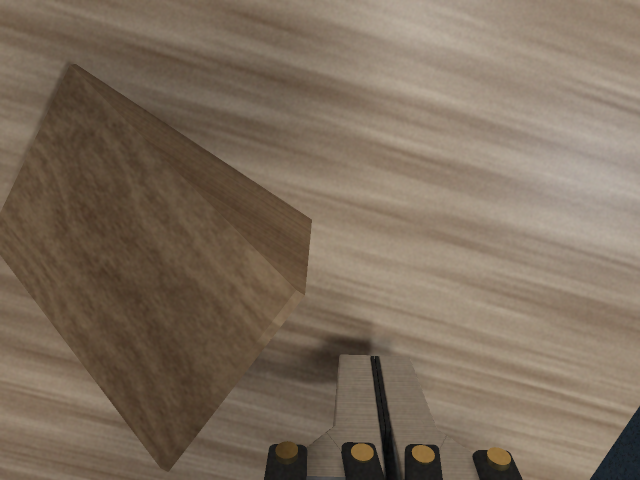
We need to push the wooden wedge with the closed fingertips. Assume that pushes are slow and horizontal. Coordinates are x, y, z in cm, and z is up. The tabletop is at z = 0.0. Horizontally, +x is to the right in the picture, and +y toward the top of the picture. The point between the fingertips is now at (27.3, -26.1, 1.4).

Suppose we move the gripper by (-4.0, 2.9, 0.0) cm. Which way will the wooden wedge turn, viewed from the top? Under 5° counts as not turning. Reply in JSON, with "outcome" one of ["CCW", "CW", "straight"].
{"outcome": "straight"}
